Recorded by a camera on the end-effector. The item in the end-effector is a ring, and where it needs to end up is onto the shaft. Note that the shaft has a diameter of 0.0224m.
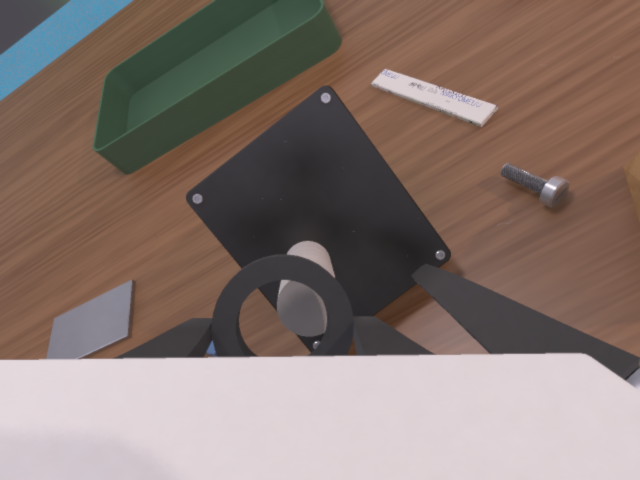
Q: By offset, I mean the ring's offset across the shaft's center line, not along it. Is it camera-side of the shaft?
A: No.

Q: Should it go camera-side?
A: Yes.

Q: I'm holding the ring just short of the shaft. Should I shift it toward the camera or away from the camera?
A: I should shift it toward the camera.

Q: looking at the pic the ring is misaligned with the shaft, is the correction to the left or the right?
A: to the right

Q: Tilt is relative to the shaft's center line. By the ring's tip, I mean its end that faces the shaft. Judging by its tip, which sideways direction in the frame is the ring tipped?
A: Left

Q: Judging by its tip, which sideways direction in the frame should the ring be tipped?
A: Right

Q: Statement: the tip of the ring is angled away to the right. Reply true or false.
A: false

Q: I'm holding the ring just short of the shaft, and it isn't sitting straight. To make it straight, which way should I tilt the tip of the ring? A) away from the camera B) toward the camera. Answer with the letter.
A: B

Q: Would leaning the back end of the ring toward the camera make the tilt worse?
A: Yes
